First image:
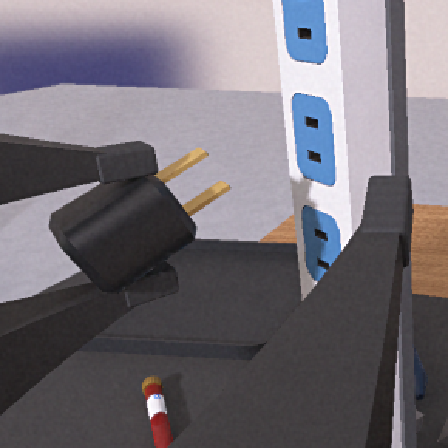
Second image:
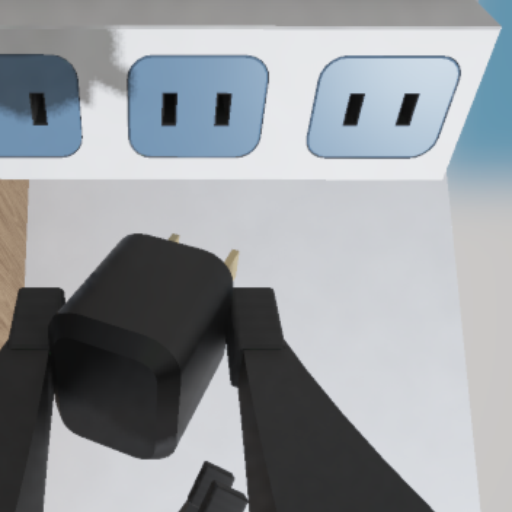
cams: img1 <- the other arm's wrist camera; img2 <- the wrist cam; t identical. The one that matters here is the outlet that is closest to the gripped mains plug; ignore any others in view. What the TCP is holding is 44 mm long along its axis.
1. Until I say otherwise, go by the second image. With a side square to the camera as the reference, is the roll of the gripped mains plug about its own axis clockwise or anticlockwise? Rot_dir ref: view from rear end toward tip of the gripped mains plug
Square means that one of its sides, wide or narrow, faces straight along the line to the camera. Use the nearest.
Anticlockwise
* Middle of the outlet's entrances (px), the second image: (196, 109)
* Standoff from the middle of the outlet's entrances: 41.0 mm

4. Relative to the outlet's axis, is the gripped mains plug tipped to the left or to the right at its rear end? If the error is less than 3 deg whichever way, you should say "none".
Left

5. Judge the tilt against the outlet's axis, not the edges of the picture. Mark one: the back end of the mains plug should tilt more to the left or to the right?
right
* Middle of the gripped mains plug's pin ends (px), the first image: (215, 167)
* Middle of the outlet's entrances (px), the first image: (313, 139)
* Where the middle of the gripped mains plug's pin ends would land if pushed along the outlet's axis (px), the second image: (194, 147)
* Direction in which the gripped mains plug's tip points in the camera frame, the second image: [0.41, -0.58, 0.70]

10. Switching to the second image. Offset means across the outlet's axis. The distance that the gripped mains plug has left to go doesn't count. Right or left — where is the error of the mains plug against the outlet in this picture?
Left

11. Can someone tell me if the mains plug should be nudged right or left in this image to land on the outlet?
It should be nudged right.

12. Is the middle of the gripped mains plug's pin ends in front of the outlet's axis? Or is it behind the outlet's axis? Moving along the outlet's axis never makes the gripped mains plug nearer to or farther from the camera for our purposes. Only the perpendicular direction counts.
Behind

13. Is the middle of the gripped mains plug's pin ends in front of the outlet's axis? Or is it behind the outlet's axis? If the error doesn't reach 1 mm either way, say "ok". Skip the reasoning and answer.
Behind
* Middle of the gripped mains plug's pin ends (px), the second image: (204, 253)
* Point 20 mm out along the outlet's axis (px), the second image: (201, 155)
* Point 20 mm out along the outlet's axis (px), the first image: (262, 149)
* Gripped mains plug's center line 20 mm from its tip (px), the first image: (156, 206)
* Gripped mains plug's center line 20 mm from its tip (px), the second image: (166, 311)

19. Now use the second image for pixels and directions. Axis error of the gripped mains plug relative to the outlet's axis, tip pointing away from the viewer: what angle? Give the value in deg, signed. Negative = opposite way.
9
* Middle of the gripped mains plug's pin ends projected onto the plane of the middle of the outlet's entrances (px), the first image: (328, 144)

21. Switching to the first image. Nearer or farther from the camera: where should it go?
farther

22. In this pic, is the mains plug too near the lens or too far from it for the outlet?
Too near
